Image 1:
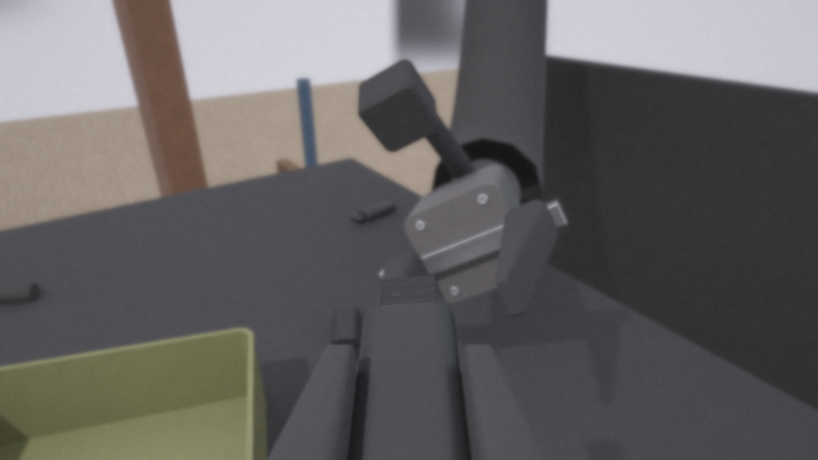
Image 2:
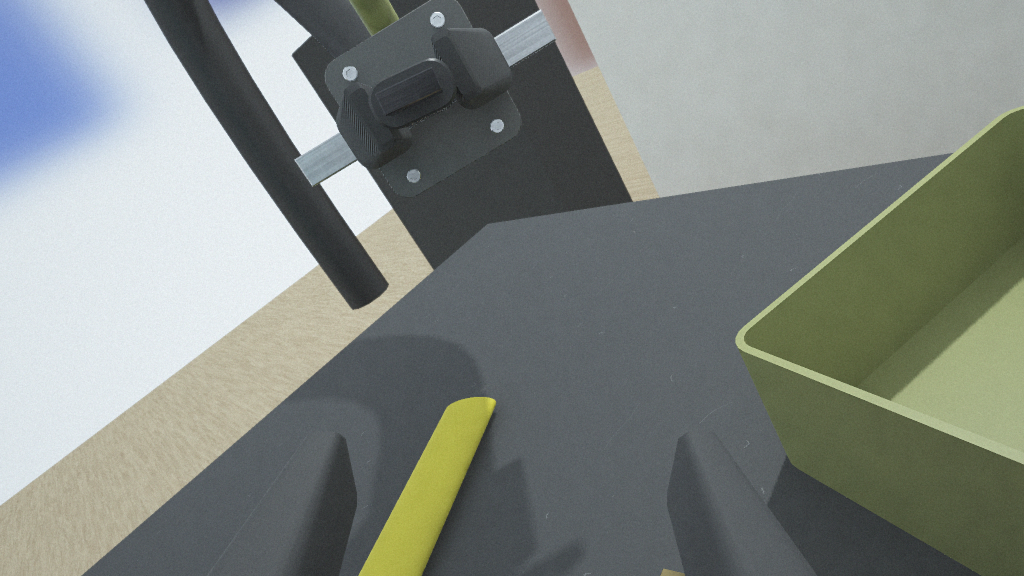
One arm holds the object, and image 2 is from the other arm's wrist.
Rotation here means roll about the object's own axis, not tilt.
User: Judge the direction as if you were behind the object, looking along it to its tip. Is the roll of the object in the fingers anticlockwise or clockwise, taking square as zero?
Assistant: Anticlockwise
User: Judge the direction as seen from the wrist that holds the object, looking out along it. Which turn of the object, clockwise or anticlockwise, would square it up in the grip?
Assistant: Clockwise
